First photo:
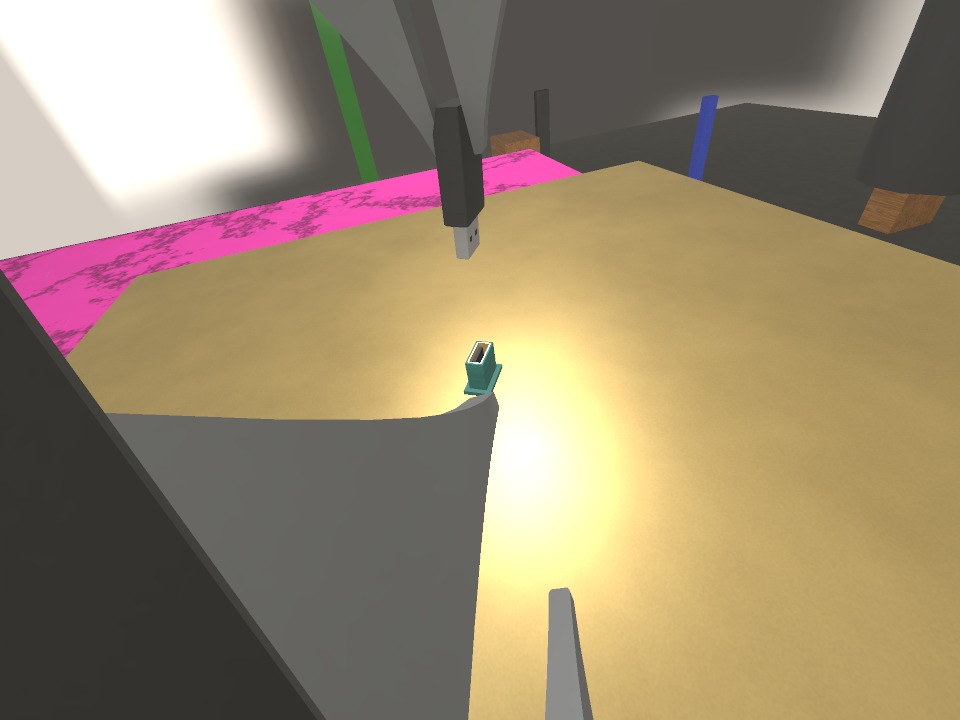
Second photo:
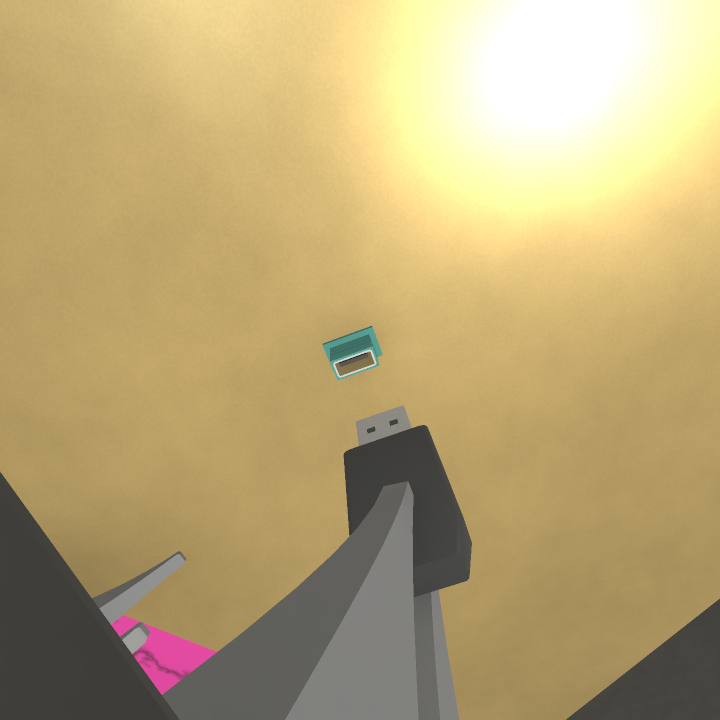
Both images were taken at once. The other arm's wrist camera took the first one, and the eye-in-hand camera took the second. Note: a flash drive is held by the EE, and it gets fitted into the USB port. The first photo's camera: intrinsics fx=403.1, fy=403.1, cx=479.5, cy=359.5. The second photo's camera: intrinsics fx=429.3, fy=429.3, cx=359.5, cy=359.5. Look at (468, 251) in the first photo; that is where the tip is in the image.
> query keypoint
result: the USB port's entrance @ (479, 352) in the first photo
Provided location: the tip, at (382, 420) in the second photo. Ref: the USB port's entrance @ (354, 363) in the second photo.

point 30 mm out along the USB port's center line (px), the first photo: (468, 284)
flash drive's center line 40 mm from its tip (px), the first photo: (456, 115)
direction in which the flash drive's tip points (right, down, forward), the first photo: [0.07, 0.76, 0.65]
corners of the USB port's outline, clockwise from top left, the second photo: (334, 363), (370, 350), (374, 363), (339, 376)
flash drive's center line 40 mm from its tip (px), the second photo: (415, 563)
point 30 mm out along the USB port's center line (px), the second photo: (361, 406)
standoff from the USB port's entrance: 4.0 cm
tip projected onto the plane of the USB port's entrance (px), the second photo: (368, 359)
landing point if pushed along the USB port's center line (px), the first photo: (483, 345)
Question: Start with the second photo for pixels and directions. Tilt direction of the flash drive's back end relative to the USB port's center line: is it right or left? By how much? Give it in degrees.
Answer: right, 0.2°
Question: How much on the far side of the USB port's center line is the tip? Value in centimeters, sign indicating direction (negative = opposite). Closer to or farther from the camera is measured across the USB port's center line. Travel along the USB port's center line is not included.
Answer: -0.1
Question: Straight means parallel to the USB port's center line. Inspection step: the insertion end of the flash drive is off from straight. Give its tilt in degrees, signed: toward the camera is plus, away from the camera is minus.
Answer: 3.9°
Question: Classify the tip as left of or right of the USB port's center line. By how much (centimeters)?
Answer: right, 0.5 cm
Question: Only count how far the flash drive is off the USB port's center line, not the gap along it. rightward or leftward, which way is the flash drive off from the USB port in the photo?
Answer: rightward
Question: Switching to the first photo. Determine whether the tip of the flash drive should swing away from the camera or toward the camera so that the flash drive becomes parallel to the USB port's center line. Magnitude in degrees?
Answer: toward, 1.9°
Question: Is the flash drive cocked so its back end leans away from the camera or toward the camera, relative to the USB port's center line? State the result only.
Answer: toward
